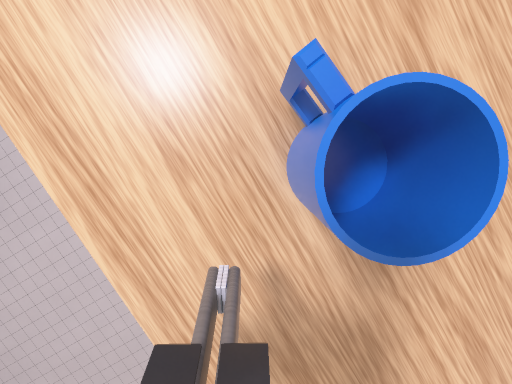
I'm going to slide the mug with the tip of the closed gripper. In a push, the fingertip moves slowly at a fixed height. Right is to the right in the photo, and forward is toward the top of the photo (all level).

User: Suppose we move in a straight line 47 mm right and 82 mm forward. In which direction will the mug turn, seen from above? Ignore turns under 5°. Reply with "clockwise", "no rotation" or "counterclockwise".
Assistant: clockwise

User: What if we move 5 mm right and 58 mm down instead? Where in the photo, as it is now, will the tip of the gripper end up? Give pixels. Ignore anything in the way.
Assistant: [241, 239]

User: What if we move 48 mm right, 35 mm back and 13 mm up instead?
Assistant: [329, 362]

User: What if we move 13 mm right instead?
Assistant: [251, 277]

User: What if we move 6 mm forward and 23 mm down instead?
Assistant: [229, 248]

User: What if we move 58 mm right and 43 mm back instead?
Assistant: [341, 357]
